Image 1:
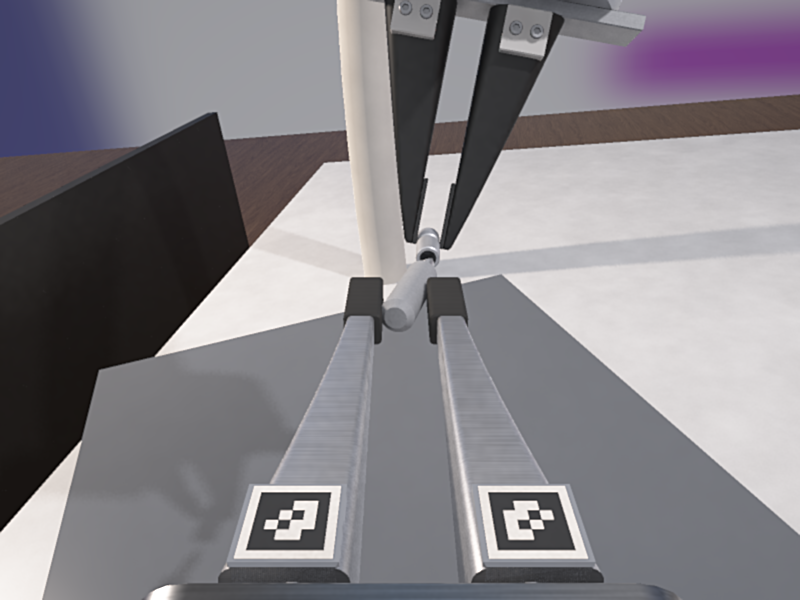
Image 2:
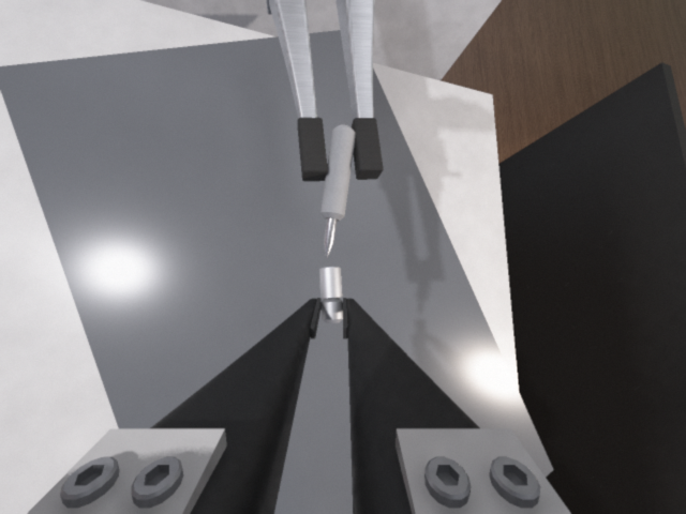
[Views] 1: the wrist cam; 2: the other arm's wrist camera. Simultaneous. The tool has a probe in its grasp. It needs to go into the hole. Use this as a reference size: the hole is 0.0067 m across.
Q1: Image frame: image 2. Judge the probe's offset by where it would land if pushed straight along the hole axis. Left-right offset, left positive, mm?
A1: 1 mm
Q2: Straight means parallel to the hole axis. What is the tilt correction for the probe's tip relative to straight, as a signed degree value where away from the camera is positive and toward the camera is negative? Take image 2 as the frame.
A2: -4°
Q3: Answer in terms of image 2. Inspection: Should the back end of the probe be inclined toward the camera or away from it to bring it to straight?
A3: The back end should be inclined 4° away from the camera.
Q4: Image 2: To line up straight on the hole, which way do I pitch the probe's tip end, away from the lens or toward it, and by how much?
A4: Toward the lens, 4°
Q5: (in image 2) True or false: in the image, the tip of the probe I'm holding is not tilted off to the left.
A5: False
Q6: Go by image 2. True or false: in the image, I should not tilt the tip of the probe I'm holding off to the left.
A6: True
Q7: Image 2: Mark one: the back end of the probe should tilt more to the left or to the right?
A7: left
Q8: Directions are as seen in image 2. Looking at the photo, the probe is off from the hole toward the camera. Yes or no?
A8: Yes
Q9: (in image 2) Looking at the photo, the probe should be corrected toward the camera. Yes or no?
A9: No
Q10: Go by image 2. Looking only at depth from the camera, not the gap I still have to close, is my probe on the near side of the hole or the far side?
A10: It's on the near side.
